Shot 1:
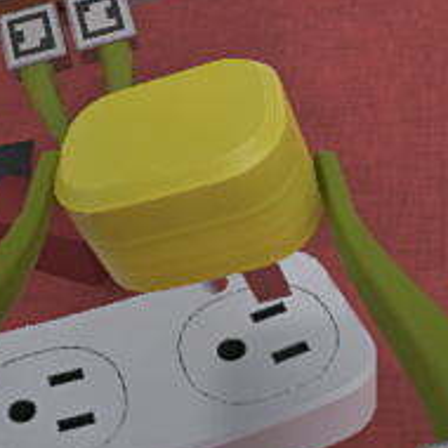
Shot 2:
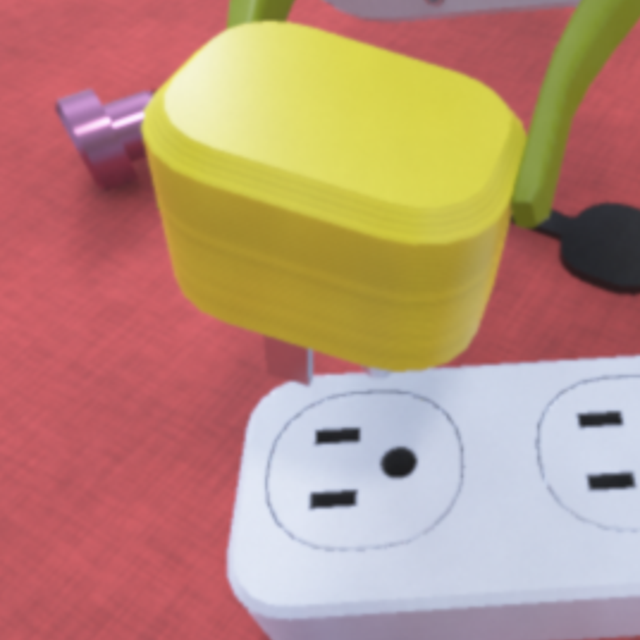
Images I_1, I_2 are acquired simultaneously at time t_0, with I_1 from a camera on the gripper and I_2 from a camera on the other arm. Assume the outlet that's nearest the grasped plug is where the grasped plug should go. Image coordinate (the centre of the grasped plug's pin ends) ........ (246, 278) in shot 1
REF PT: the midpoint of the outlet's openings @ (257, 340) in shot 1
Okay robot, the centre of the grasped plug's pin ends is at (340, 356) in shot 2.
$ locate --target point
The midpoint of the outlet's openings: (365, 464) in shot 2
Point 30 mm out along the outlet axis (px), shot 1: (238, 251)
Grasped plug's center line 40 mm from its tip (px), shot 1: (165, 132)
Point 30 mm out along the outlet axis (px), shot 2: (332, 356)
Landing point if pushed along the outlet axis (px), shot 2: (366, 447)
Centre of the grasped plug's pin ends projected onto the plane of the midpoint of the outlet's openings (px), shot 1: (262, 351)
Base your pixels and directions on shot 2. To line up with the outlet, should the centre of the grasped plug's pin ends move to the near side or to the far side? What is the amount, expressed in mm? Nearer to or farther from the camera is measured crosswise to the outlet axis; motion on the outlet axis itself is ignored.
Near side, 3.4 mm
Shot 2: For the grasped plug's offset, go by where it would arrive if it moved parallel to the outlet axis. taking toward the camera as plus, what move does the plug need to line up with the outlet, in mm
+3.4 mm
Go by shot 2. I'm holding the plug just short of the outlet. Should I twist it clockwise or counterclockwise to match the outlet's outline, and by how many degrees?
Counterclockwise, 17.8 degrees.
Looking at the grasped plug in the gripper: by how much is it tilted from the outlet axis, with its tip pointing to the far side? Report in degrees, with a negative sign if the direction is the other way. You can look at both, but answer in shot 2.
3.9
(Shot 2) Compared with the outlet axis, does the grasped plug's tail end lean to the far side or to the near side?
Near side
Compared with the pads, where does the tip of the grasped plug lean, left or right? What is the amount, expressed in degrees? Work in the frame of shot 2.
Left, 21.3°
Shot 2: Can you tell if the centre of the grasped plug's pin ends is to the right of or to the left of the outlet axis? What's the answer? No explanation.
Right
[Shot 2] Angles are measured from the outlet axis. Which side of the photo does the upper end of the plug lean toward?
The right.
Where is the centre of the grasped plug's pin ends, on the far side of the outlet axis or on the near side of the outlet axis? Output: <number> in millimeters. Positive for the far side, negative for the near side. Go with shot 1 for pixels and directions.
-3.5
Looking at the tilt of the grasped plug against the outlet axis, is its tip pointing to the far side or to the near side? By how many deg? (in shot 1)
Far side, 1.5°
